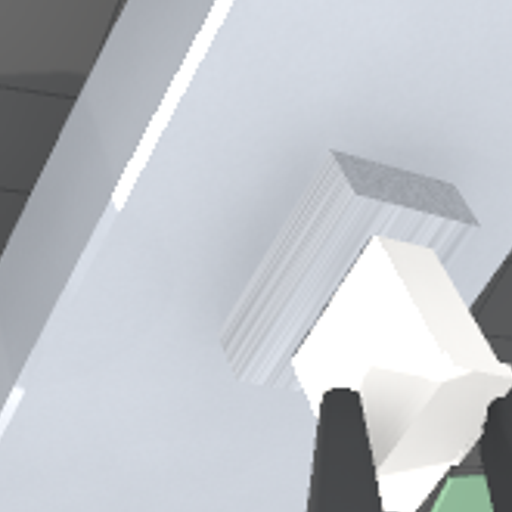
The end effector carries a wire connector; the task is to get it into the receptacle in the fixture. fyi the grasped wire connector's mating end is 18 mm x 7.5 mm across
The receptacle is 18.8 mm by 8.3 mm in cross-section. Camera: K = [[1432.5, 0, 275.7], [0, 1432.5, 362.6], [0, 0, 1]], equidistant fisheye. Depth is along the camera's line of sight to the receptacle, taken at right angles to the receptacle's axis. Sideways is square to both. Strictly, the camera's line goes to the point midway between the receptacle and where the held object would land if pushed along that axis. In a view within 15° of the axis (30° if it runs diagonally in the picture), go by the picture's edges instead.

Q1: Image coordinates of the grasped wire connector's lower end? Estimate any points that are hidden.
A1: (360, 304)
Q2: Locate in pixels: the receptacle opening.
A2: (357, 305)
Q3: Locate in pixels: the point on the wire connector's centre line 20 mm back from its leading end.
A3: (430, 441)
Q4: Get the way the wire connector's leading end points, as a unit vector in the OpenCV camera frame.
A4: [-0.30, -0.69, 0.66]
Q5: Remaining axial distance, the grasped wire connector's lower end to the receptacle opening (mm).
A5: 10.2 mm
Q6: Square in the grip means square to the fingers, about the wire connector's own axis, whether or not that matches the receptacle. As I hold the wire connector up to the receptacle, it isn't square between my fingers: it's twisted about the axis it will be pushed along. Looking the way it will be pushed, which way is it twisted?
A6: Clockwise
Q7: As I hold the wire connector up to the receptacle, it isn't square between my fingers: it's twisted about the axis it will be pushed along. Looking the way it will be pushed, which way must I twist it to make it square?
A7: Counterclockwise
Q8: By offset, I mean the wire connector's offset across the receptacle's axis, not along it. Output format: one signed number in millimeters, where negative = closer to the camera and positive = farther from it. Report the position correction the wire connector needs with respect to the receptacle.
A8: 11.3
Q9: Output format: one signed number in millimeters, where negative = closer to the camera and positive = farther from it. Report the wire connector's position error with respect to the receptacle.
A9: -11.3
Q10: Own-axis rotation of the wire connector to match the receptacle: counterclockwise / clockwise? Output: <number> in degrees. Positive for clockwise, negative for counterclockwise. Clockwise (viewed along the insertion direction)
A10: 0
